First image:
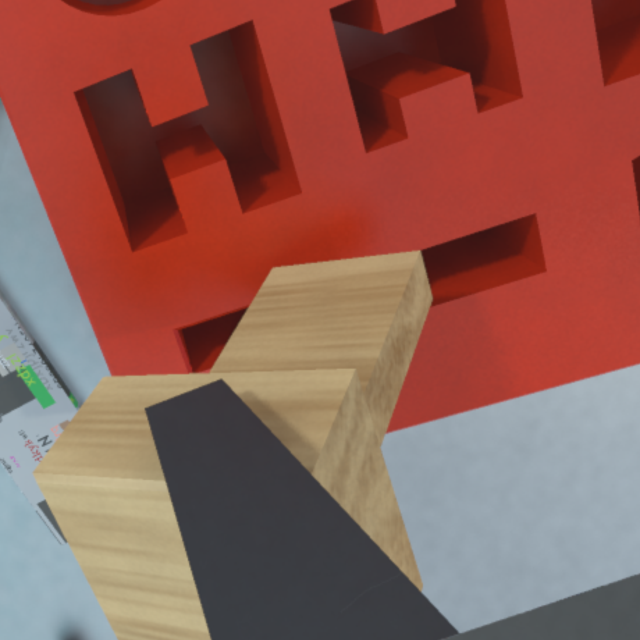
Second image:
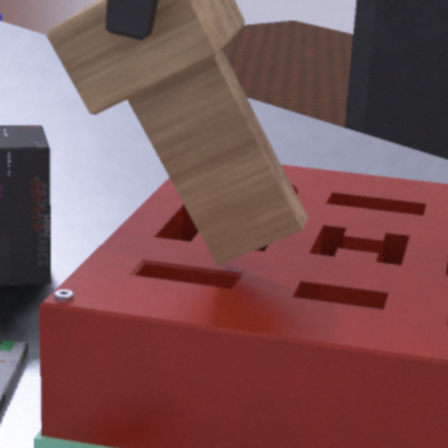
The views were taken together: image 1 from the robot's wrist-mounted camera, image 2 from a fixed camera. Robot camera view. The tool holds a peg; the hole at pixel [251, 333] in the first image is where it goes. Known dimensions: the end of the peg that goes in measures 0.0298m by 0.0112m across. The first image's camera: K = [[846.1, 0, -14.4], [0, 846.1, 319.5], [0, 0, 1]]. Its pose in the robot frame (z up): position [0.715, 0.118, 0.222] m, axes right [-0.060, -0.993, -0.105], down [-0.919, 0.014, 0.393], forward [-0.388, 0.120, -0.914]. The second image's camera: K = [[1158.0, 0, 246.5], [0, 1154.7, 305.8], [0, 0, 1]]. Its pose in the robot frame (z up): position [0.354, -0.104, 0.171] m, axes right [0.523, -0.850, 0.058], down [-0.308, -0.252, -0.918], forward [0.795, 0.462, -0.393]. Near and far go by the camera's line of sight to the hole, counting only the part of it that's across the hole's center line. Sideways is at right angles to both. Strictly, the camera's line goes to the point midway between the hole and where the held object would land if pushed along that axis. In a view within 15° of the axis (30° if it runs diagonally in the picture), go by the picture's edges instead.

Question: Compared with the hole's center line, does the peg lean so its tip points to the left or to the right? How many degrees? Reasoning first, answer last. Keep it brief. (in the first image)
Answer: Tip at (349, 282)
50 mm back along its center line: (276, 434)
If it were straight, that would be at (441, 395)
The difference has a component of 161.9 px to the left
At about 6.42 px/mm, that's 161.9 / 6.42 = 25.2 mm
Its back end leans asin(25.2 / 50) = 30° that way, so its tip points to the right
So: 30 deg right
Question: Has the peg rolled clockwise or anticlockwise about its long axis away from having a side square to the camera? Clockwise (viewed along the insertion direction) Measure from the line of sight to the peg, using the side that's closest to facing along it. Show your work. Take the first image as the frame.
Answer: Across its tip, its midline runs from (280, 289) to (426, 274)
Square to the camera, that would run from (280, 255) to (421, 311)
So it's rolled about 34° anticlockwise
So: anticlockwise
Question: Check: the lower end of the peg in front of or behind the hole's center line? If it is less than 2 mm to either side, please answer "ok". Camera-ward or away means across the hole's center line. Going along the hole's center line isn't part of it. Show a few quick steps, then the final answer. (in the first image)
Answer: The first image: tip at (349, 282), hole at (251, 333)
The second image: tip at (262, 241), hole at (186, 273)
Let g be the gap along the axis, d the offset away from the first image's camera, and s the offset to the right in the first image
s ≈ 23.1 mm
In the first image it looks -2.3 mm out along the axis: 0.44 g + 0.89 d - 0.11 s = -2.3
In the second image it looks 11.1 mm out along the axis: 0.93 g - 0.37 d - 0.01 s = 11.1
Solving: g = 10.3 mm, d = -4.8 mm
So: in front
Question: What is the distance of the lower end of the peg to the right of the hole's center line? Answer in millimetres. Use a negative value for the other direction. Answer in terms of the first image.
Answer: 23.1
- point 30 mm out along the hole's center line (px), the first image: (278, 395)
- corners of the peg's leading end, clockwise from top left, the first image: (272, 267), (420, 250), (432, 298), (287, 310)
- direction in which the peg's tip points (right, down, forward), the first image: [0.53, -0.55, 0.65]
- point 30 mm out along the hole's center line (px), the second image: (190, 181)
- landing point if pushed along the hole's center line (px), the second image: (260, 272)
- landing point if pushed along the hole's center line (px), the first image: (335, 266)
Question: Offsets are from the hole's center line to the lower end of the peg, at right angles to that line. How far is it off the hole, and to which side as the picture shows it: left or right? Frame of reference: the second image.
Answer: 23.1 mm to the right
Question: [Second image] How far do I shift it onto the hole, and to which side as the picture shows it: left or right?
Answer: 23.1 mm to the left
